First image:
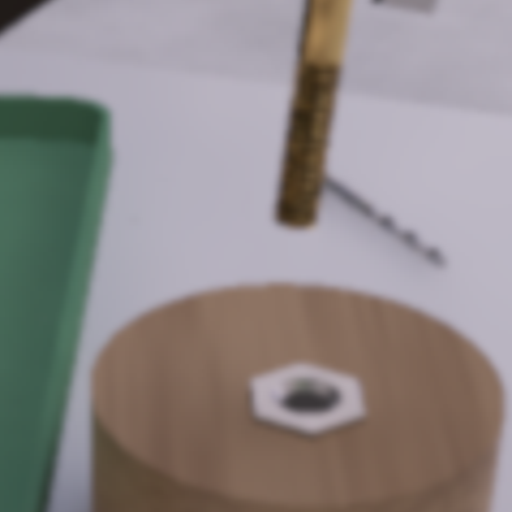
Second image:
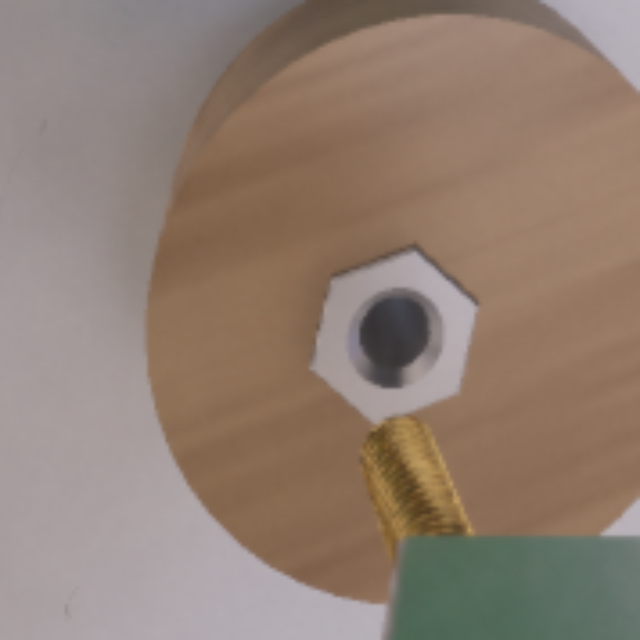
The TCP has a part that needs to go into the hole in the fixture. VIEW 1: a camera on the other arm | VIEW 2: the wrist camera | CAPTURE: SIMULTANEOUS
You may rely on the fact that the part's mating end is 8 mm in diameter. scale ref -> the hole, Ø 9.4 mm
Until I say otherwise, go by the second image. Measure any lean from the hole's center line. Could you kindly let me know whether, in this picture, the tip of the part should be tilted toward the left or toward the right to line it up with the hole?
The tip should be tilted toward the right.

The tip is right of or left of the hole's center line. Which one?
left

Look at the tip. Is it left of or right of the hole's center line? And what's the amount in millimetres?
left, 2 mm

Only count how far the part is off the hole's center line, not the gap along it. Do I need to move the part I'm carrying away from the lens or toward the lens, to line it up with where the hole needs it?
I need to move it away from the lens.

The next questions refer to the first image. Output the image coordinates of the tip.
(294, 222)

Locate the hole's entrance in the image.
(306, 395)

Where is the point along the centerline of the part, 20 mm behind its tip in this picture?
(312, 105)

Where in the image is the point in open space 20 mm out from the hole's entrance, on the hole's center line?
(313, 297)

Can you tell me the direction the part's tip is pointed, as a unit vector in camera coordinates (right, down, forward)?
[-0.12, 0.85, 0.52]

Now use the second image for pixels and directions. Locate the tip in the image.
(396, 450)

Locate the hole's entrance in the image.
(396, 338)

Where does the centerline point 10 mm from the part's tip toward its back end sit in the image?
(417, 507)

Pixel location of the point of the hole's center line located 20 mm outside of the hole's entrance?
(410, 413)

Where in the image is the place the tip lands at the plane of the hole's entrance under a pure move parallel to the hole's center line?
(374, 310)

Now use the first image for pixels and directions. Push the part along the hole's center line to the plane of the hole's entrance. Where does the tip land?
(283, 400)

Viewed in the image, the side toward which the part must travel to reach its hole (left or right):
Right
